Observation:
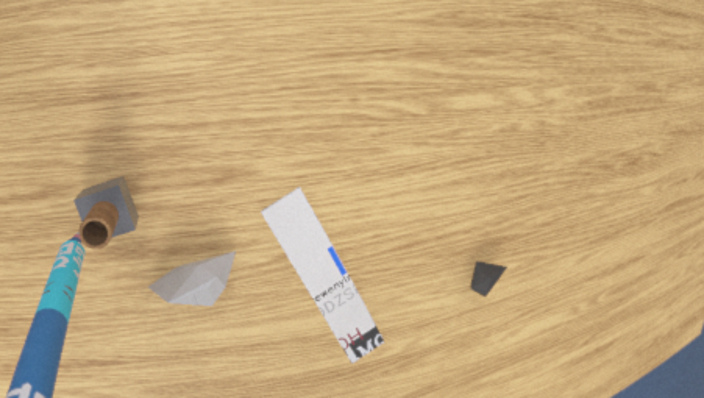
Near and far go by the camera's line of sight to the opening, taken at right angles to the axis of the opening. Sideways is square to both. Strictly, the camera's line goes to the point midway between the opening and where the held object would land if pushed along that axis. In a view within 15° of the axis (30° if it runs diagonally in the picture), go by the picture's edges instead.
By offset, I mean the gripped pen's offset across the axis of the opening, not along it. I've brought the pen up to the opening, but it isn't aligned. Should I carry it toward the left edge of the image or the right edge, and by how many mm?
The right edge, 6.1 mm
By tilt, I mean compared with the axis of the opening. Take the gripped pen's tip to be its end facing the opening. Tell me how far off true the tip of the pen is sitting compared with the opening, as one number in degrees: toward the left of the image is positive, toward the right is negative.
5°
